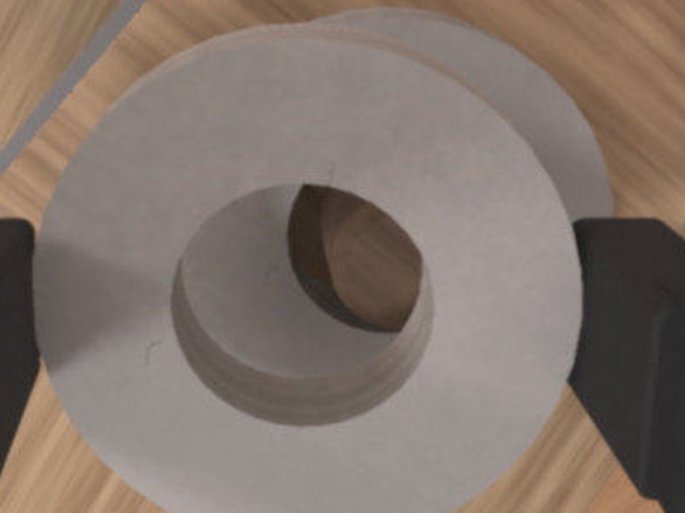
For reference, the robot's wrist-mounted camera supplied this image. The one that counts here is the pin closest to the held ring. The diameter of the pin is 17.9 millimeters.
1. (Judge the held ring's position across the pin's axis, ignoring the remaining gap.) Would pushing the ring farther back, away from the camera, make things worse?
No
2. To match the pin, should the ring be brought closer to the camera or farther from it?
Farther
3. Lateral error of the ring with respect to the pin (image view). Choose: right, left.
Left
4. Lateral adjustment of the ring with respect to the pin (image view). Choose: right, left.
Right
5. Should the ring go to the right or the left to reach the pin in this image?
The right
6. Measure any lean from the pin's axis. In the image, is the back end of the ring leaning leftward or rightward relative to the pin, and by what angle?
Leftward, 4°
